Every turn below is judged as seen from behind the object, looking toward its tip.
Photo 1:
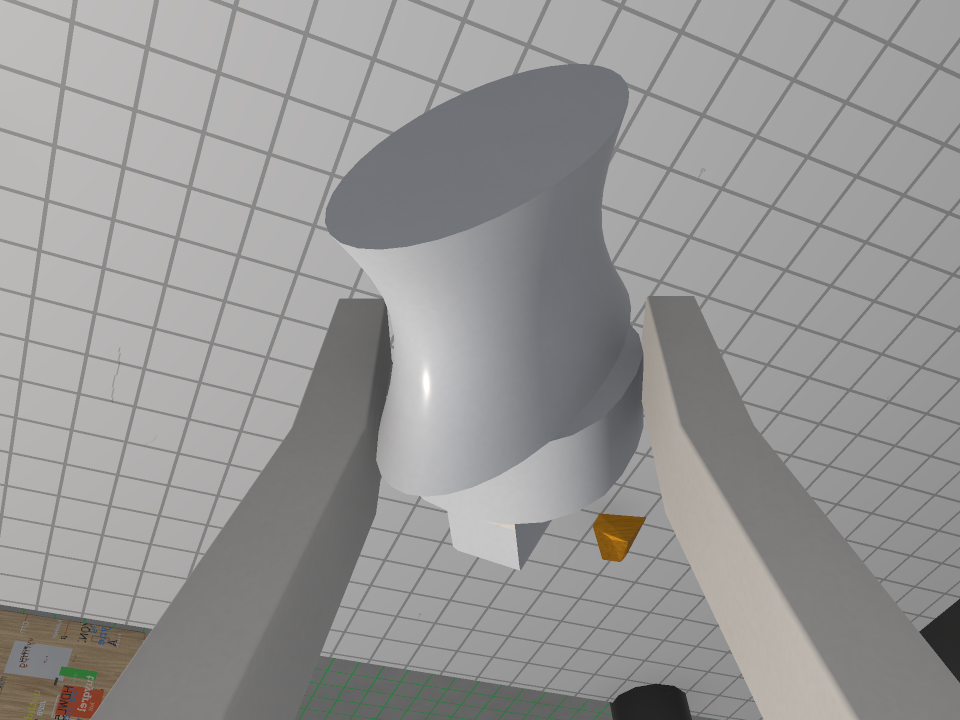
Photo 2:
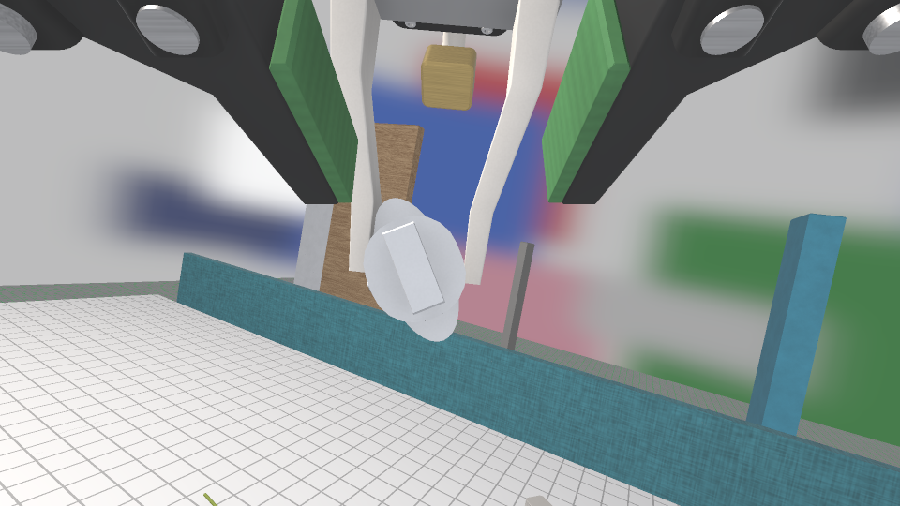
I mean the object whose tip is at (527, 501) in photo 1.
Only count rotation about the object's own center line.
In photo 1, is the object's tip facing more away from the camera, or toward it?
away

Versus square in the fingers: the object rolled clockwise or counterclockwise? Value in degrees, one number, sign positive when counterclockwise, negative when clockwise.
-27

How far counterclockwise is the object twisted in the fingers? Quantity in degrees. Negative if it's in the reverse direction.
-27
